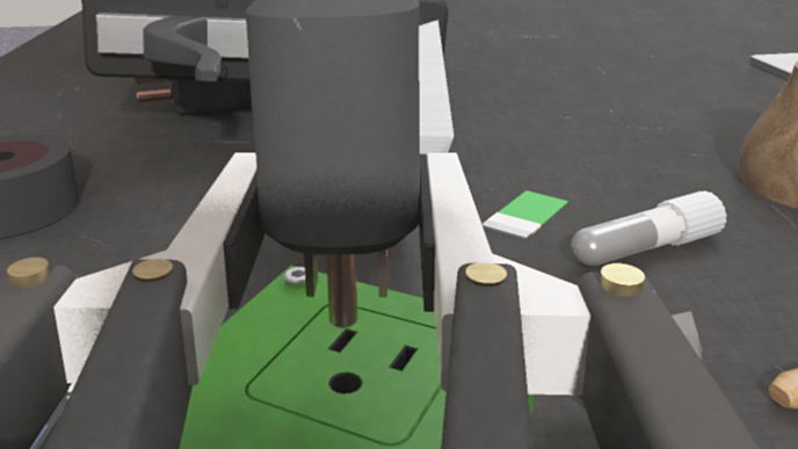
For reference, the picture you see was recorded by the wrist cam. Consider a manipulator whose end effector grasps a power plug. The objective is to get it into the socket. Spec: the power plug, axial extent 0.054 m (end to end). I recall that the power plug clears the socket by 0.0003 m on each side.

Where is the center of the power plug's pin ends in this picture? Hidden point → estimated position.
(345,304)

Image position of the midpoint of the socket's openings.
(360,364)

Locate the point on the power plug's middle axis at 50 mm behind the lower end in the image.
(335,12)

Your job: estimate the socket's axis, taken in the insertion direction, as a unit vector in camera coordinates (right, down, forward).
[0.03, 0.94, 0.34]

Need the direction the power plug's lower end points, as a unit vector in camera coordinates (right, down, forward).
[0.03, 0.96, 0.29]

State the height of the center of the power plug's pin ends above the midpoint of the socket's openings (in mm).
14.9 mm

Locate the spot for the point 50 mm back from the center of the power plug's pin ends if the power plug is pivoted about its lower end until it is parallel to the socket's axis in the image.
(335,15)

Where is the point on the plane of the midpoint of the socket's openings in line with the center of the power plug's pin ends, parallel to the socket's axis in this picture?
(348,376)

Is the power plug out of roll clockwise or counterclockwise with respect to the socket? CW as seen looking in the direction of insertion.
Counterclockwise

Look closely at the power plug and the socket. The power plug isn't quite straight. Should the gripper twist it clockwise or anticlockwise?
clockwise

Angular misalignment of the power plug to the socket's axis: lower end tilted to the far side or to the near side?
Near side

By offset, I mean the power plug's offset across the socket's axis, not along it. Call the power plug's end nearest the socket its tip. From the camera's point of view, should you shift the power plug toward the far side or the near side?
The far side

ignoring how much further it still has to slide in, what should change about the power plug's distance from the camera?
make it farther
